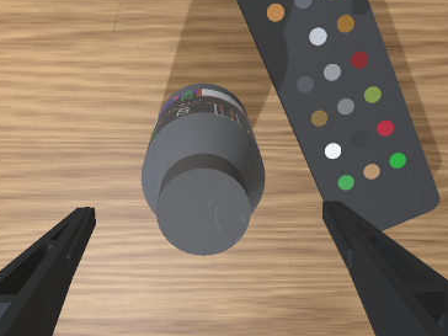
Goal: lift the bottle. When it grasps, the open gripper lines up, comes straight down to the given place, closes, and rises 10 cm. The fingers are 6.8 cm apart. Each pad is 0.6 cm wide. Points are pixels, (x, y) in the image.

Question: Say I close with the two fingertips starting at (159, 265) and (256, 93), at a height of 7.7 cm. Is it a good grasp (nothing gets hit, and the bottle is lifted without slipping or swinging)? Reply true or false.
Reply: true
